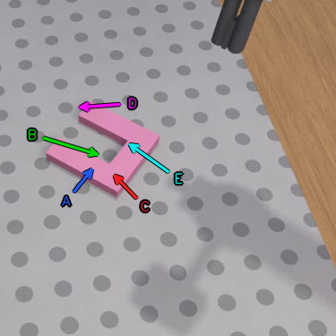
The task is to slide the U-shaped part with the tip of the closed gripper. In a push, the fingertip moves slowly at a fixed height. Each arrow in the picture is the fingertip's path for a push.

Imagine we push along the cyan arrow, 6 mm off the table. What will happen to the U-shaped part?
It slides, and turns counterclockwise by about 20° (seen from above).
